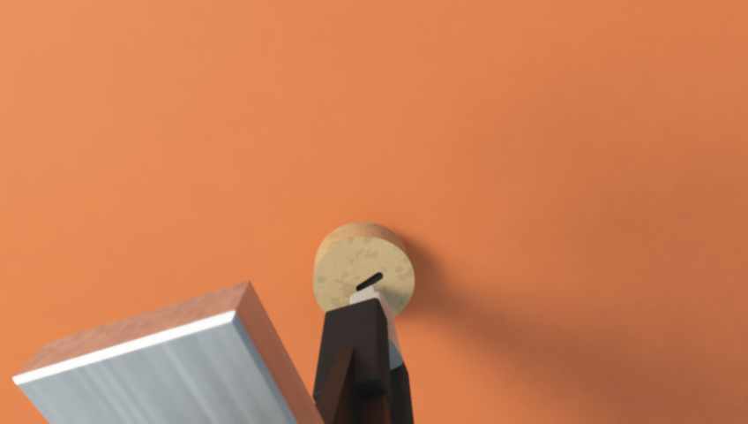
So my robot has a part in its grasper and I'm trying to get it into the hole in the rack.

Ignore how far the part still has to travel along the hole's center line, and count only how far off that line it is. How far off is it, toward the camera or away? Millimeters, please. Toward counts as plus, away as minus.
-2 mm
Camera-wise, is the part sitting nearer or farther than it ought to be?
farther
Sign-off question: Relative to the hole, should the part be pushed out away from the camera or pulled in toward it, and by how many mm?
In toward the camera, 2 mm
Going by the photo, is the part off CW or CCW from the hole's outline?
It's off 7° CW.
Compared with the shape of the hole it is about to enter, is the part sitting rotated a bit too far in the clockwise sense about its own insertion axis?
Yes
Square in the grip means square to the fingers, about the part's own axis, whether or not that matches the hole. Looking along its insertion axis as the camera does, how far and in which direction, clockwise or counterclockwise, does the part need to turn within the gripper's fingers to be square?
It needs to turn 8° clockwise in the fingers.
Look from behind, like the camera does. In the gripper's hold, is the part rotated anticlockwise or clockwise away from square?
It's rotated anticlockwise by 8 degrees.
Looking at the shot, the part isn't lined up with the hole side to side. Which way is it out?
Left
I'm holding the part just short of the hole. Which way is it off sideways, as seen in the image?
Left.
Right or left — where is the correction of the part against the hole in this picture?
Right
